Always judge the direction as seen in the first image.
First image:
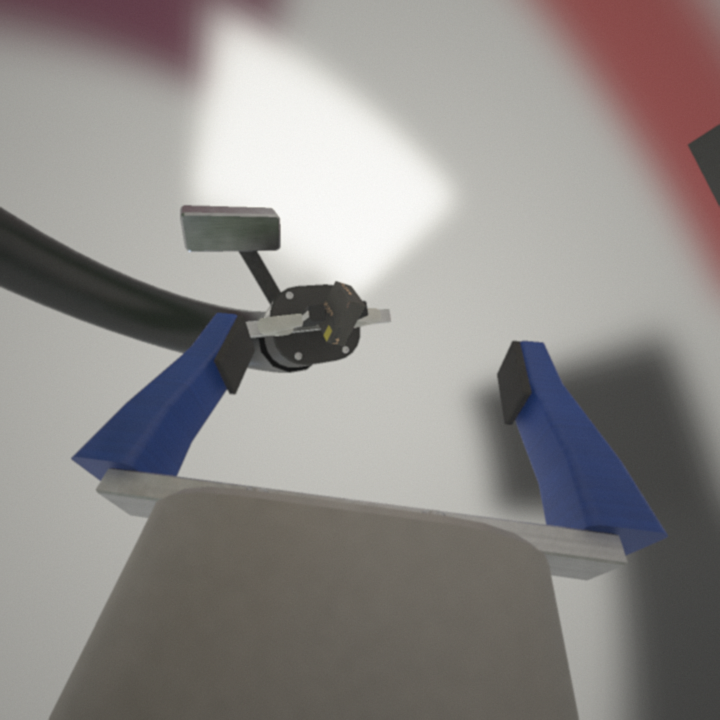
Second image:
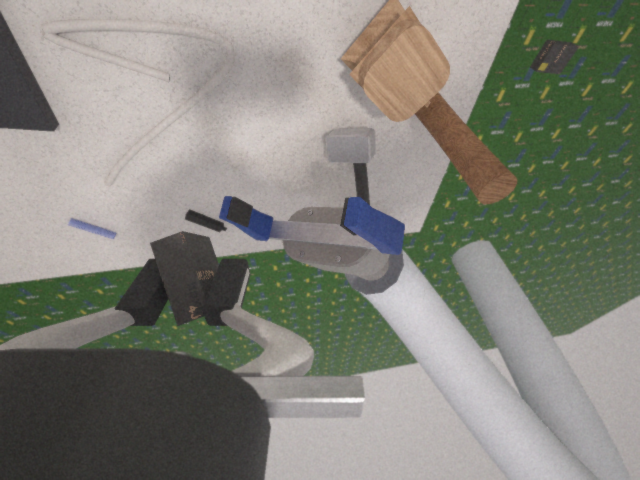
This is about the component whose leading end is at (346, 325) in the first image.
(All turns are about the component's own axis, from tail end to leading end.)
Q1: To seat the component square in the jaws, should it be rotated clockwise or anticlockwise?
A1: Anticlockwise
